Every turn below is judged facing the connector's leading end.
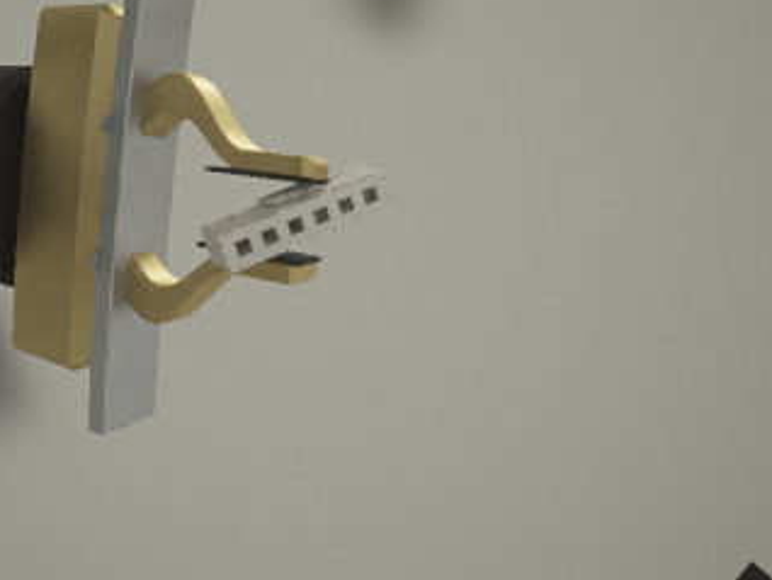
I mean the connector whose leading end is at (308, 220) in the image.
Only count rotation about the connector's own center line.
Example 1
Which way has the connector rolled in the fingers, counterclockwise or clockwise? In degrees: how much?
Counterclockwise, 26°
